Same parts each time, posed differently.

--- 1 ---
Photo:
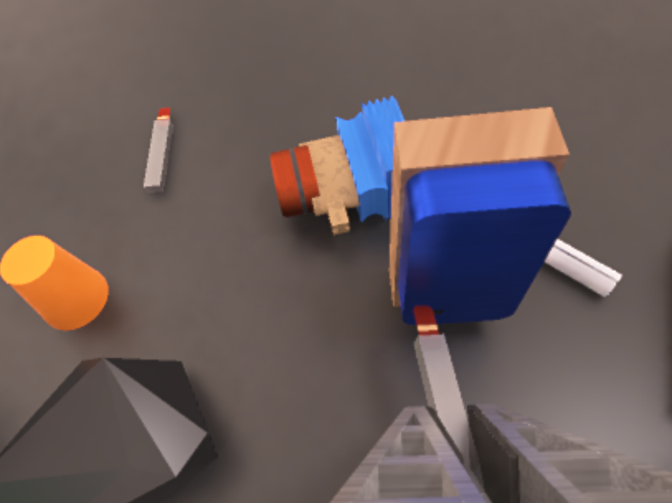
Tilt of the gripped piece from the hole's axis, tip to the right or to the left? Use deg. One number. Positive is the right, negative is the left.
-6
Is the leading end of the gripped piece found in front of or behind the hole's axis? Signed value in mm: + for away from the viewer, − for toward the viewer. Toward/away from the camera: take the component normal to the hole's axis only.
-12

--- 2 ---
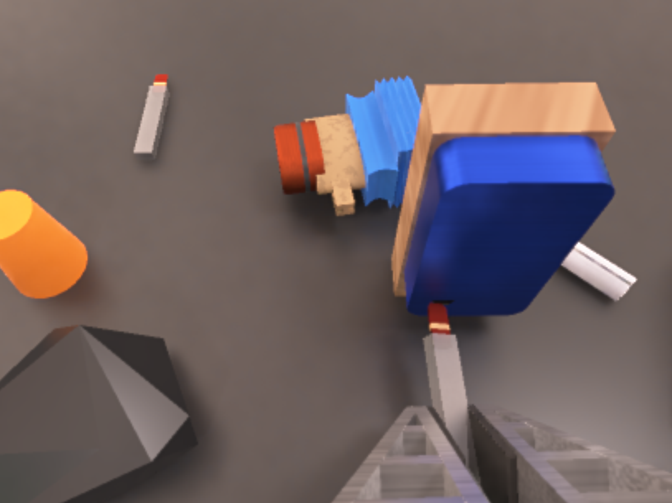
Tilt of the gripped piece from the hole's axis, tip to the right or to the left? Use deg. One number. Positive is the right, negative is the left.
-2
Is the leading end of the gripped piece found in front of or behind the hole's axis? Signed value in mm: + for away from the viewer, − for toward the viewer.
-2

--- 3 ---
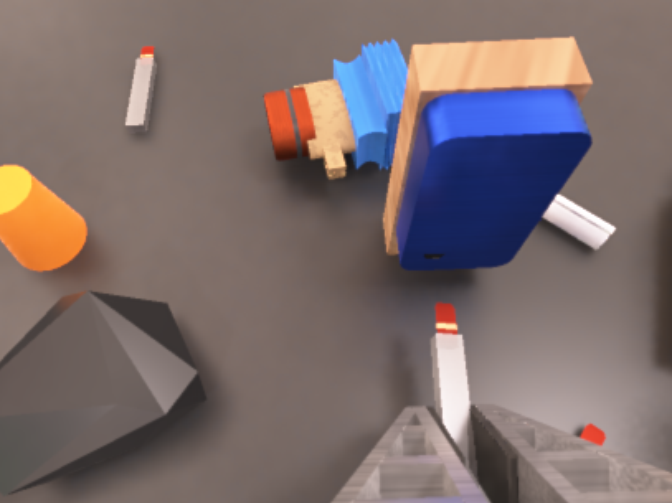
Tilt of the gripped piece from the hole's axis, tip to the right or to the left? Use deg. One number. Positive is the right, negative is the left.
4
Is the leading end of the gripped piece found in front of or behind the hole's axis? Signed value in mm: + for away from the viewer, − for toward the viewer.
-2

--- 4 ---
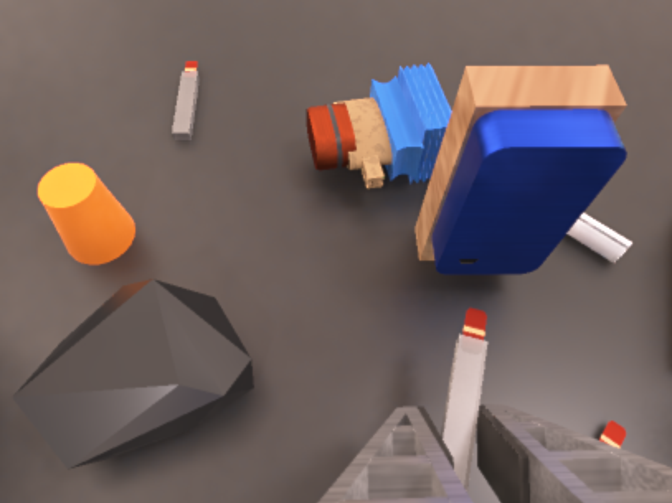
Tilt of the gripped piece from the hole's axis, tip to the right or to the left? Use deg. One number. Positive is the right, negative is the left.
17
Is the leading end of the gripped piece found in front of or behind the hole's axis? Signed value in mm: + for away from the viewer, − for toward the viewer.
-12

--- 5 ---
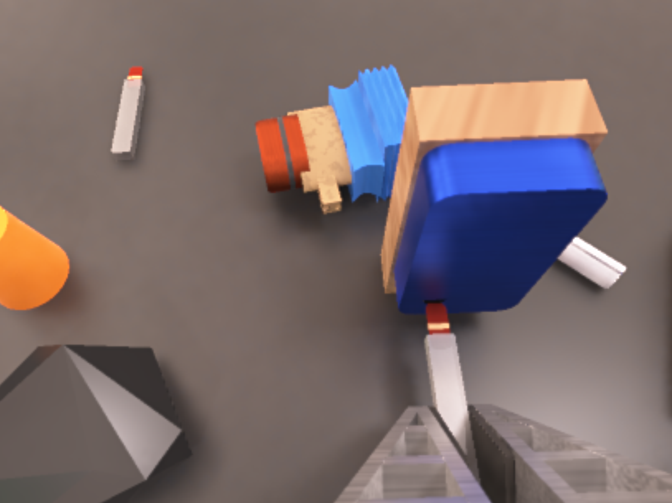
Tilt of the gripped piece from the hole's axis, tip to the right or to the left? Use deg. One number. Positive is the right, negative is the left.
0
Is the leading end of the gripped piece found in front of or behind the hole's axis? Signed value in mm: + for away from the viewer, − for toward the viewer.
0

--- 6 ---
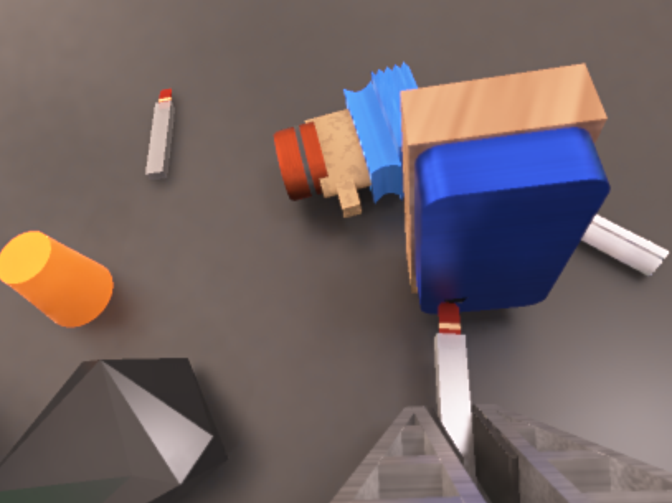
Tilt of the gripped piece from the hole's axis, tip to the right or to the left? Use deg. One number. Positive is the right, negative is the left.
6
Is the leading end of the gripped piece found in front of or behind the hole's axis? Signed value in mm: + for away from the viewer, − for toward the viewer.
1
